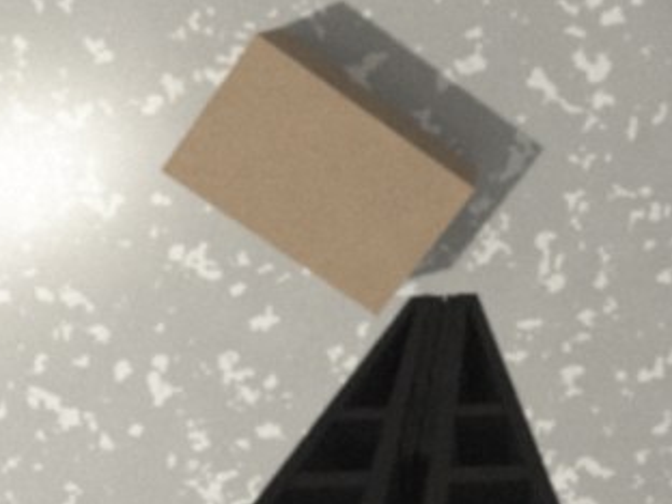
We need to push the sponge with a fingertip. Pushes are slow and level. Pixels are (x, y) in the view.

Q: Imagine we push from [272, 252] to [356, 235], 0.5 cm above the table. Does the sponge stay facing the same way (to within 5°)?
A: No.
